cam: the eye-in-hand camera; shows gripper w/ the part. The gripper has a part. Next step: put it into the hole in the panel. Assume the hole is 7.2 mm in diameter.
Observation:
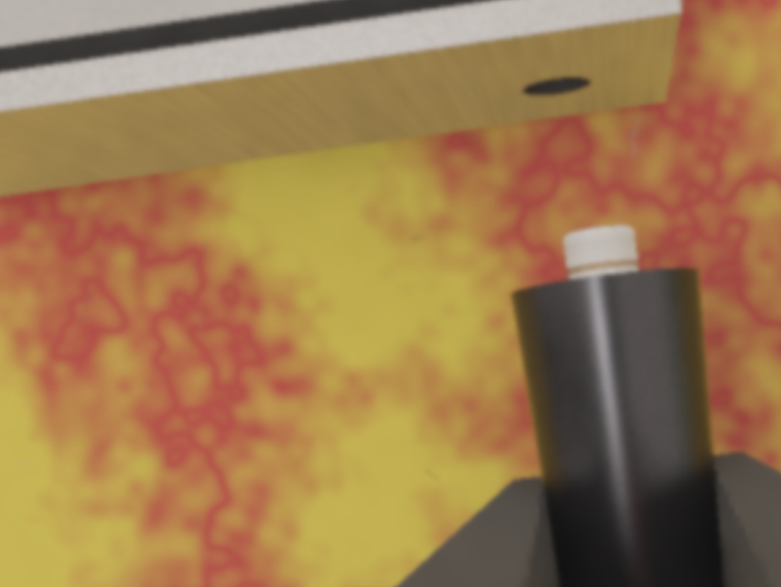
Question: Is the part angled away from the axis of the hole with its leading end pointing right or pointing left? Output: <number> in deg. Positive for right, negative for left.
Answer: 0

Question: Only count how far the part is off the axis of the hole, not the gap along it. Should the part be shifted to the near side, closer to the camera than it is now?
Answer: No

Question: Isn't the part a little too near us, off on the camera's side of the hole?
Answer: Yes

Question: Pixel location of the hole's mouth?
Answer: (556, 86)

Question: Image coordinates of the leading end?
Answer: (598, 232)

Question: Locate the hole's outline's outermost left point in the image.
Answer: (521, 91)

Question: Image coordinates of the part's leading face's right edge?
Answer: (633, 227)

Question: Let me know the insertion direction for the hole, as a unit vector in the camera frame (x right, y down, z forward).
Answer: [-0.13, -0.99, -0.02]

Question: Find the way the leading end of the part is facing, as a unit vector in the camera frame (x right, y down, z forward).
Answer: [-0.12, -0.99, -0.01]

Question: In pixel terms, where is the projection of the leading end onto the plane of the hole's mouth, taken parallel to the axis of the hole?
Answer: (577, 72)

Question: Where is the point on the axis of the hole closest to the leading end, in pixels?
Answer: (576, 240)
